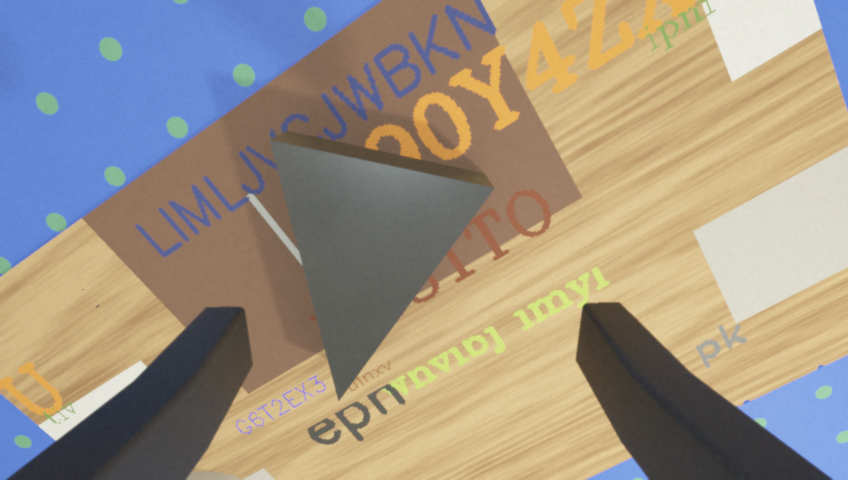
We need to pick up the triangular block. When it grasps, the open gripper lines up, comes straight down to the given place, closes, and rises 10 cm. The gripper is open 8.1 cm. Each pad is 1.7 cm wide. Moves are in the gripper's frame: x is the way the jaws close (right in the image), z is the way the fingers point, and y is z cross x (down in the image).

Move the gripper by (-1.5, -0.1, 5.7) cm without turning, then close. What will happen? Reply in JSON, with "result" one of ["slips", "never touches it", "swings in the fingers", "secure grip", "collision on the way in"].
{"result": "secure grip"}
